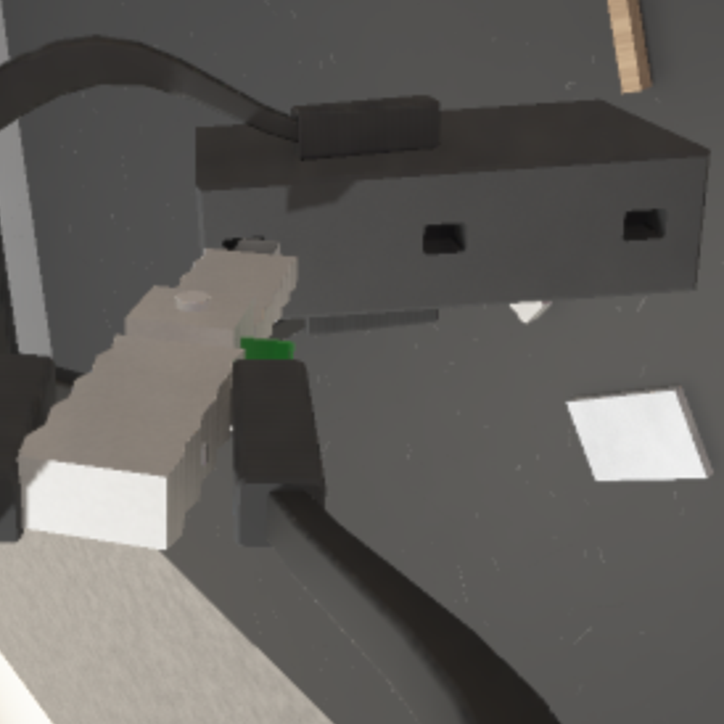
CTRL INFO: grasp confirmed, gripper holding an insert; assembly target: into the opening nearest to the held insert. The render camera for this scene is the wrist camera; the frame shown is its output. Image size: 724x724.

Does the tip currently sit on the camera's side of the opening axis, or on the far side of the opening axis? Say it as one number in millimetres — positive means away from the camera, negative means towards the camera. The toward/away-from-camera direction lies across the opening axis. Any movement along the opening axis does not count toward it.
-1.8

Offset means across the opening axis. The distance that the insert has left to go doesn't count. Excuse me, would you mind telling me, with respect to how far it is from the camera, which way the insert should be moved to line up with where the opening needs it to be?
Farther from the camera

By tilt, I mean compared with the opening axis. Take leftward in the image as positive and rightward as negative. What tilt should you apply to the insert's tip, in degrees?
14.7°

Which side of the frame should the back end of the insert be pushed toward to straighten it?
Right

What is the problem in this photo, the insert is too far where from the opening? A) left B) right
B

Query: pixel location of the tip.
[261, 252]

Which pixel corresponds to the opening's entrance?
[244, 252]

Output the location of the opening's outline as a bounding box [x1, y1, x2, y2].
[222, 236, 266, 269]

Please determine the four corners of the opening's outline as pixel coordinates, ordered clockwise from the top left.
[222, 239], [265, 236], [266, 266], [224, 269]

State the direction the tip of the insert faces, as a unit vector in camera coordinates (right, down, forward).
[0.23, -0.36, 0.90]

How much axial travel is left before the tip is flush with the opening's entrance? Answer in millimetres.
7.1 mm

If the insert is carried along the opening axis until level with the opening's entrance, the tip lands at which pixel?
[258, 240]

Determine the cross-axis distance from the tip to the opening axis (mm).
3.5
